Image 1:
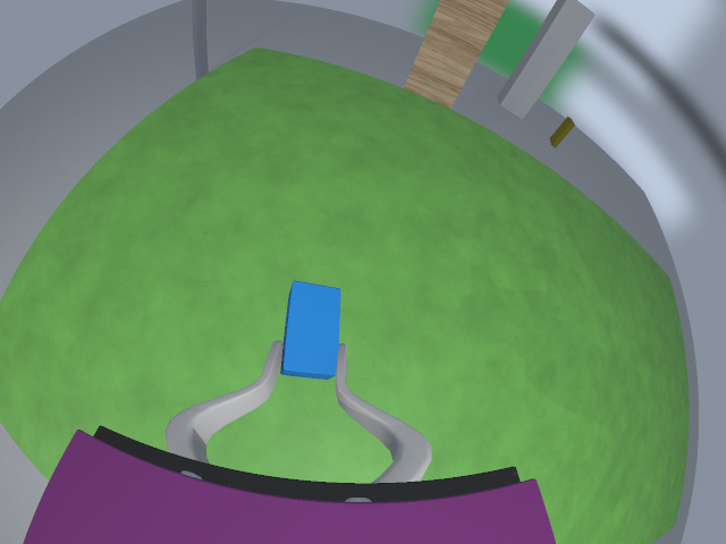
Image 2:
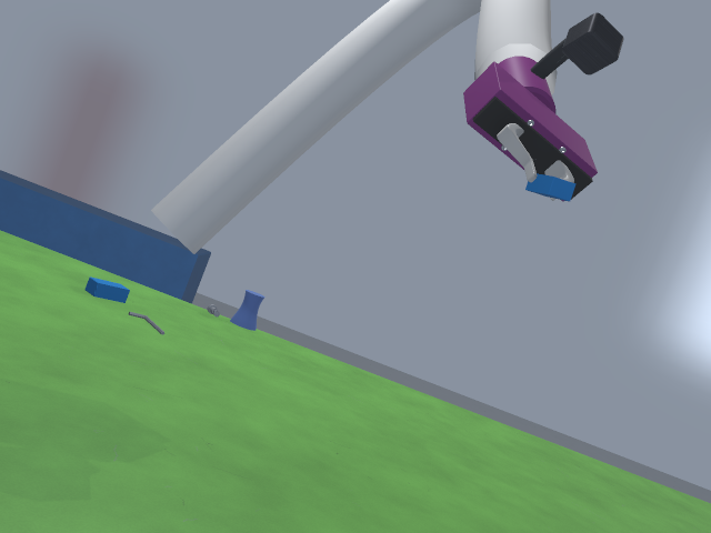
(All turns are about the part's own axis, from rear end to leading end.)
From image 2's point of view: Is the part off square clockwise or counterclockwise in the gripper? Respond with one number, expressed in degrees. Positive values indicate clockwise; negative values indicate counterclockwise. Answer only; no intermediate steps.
-19

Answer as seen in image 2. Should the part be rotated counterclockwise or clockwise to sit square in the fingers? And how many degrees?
clockwise, 19°

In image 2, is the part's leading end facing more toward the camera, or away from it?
toward

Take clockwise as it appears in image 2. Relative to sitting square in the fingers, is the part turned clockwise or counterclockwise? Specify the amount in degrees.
counterclockwise, 19°
